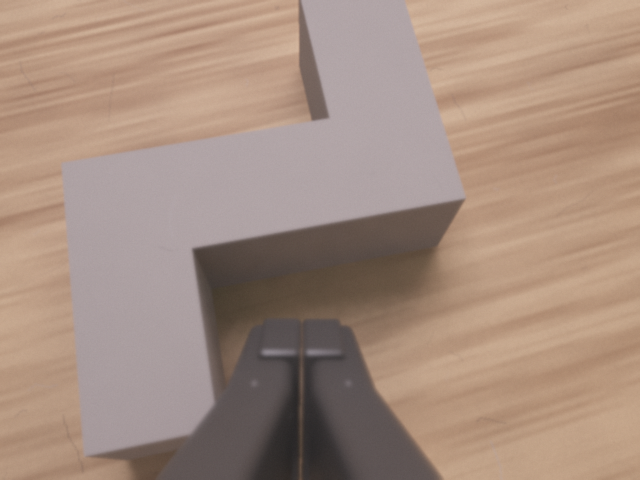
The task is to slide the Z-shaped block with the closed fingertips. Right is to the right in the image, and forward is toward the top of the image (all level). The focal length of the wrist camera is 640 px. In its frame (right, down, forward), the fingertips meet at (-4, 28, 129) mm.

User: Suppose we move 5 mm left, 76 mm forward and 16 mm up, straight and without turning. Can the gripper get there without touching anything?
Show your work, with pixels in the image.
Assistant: Path of the gripper's tip: (301, 378) to (280, 18)
Height above the table: 25 mm to 41 mm
After 30 mm, a finger hits the Z-shaped block at (243, 238).
Answer: No

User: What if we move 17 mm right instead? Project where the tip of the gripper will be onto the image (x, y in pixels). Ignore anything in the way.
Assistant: (386, 378)
